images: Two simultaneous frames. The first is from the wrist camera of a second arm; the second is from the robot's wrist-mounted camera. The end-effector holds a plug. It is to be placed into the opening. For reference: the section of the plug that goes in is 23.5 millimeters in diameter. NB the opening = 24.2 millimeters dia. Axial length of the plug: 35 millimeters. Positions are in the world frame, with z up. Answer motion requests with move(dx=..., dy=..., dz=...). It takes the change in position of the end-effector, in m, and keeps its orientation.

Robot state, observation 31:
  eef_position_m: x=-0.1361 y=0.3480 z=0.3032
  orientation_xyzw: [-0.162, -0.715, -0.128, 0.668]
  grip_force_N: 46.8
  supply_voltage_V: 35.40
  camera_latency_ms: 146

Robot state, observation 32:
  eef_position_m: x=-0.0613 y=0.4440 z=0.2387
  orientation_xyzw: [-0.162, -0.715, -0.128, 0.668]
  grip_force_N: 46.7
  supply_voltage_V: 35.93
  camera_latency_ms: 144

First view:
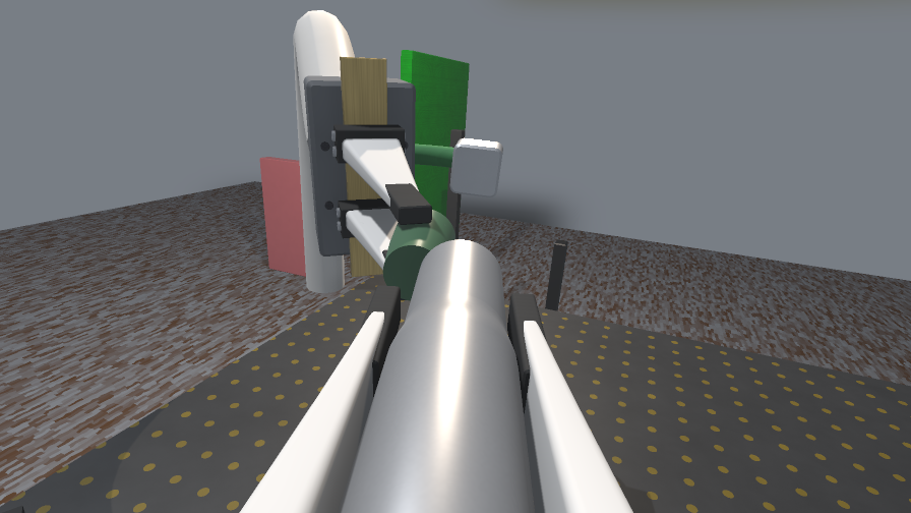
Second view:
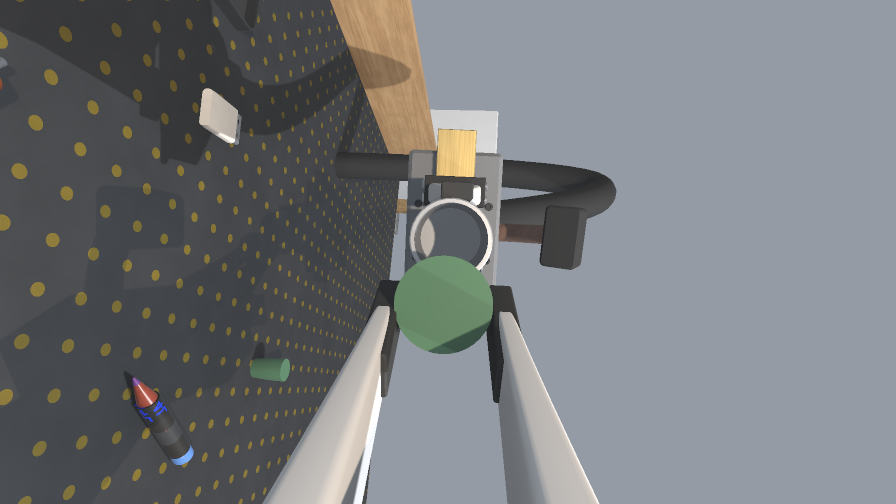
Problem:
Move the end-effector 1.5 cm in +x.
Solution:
move(dx=0.0150, dy=0.0000, dz=0.0000)
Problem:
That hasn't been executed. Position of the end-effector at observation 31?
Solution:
x=-0.1361 y=0.3480 z=0.3032
